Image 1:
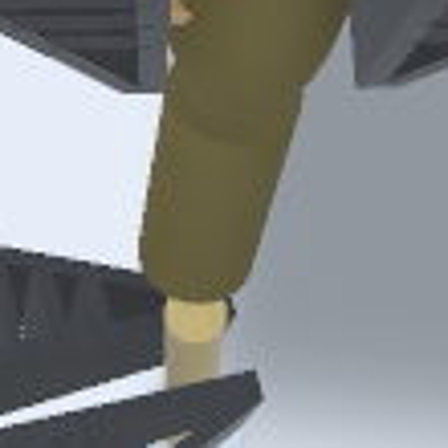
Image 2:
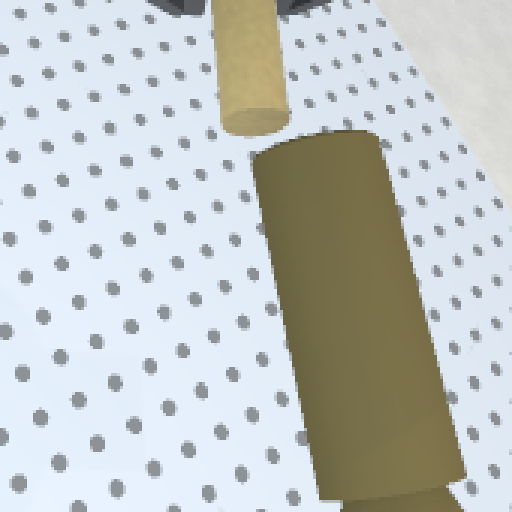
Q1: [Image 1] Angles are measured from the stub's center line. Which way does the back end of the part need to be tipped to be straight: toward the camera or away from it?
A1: The back end needs to be tipped toward the camera.
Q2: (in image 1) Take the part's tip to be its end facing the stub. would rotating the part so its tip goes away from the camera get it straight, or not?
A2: yes
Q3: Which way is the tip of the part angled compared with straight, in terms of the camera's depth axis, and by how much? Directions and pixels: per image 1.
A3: Toward the camera, 9.5°
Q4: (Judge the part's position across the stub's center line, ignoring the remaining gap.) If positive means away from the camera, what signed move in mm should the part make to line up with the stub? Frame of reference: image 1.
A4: -4.5 mm
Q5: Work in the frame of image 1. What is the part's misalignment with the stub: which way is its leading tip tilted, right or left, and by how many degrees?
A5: Left, 4.9 degrees
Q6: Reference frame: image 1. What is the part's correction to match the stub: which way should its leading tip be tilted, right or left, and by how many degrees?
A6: Right, 4.9 degrees
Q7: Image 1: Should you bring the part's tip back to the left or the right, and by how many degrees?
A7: The right, 4.9°
